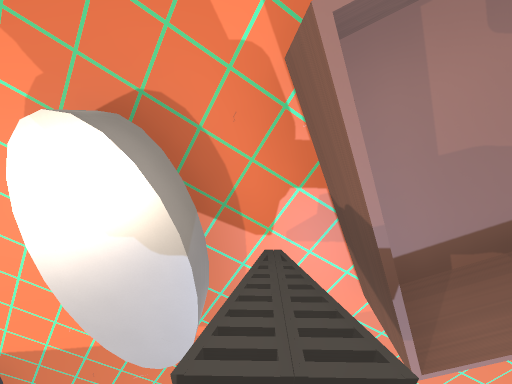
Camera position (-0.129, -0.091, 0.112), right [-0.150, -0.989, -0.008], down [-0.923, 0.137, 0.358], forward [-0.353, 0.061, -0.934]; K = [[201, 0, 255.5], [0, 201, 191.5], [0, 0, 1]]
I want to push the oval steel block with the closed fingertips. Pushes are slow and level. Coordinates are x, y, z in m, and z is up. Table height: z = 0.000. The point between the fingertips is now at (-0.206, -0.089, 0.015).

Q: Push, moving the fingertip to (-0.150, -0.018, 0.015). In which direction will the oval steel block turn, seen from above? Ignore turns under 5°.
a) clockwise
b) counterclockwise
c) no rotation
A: b
